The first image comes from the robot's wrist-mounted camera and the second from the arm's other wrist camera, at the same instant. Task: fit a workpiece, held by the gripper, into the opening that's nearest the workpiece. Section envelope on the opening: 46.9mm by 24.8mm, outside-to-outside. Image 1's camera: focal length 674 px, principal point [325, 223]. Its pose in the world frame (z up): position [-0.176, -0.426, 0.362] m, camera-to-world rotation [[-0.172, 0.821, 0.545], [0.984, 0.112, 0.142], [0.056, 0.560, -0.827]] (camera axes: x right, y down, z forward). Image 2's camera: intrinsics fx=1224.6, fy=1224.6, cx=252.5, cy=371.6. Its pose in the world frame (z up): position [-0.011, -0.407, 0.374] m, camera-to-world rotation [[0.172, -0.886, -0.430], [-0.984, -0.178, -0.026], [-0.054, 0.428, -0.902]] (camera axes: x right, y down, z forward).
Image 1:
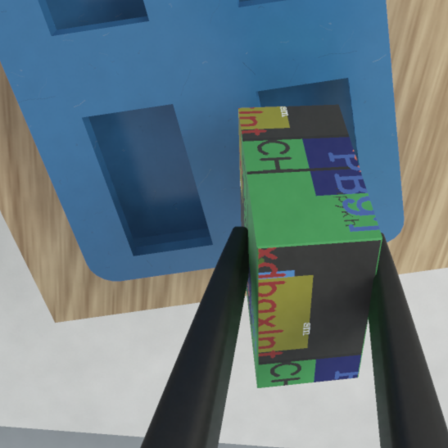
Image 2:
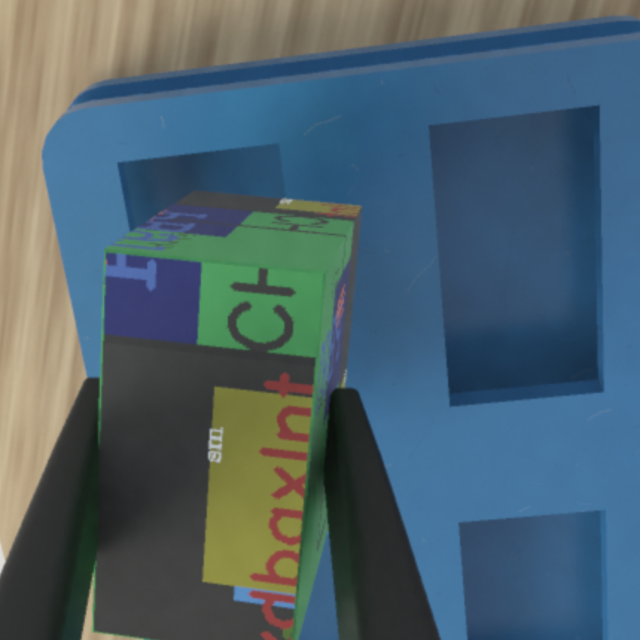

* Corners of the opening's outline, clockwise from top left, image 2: [117, 162], [278, 143], [314, 419], [167, 433]
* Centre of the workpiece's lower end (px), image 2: [266, 353]
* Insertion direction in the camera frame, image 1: [-0.06, -0.56, 0.83]
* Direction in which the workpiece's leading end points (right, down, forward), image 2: [0.16, -0.28, 0.95]
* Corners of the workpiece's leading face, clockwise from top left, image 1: [238, 107], [338, 103], [325, 240], [241, 246]
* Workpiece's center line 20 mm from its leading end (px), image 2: [243, 392]
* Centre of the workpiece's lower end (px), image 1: [286, 180]

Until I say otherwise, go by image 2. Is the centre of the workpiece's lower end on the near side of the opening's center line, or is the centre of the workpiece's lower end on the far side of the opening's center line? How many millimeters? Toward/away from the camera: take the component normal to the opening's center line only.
Far side, 1.6 mm

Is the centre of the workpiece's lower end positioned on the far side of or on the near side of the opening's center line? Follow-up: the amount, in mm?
Far side, 1.6 mm
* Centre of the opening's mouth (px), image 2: [219, 296]

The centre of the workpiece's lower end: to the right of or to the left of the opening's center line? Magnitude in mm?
Right, 8.4 mm

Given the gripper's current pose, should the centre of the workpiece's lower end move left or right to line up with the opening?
Left

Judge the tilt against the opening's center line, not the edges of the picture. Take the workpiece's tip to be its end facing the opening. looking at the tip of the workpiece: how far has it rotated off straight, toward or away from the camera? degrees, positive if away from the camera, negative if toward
+8.0°

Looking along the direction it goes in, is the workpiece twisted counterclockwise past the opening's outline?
No.

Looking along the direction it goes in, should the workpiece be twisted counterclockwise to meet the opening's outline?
Yes.
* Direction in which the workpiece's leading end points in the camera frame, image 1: [-0.17, -0.68, 0.72]
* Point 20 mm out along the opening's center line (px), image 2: [209, 348]
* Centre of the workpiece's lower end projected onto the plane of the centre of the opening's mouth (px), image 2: [270, 314]
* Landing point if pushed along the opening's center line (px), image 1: [285, 153]
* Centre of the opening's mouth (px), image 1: [314, 161]
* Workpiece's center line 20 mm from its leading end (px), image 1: [296, 233]

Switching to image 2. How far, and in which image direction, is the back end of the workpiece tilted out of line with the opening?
7.7° to the left

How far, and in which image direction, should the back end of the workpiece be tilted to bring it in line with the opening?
7.7° to the right

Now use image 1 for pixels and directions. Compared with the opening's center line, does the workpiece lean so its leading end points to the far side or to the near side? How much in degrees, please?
Near side, 9.2°

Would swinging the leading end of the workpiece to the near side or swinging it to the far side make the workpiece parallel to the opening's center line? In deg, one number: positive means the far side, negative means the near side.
9.2

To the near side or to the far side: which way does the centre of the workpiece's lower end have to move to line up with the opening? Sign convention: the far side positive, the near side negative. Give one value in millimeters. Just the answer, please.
3.0
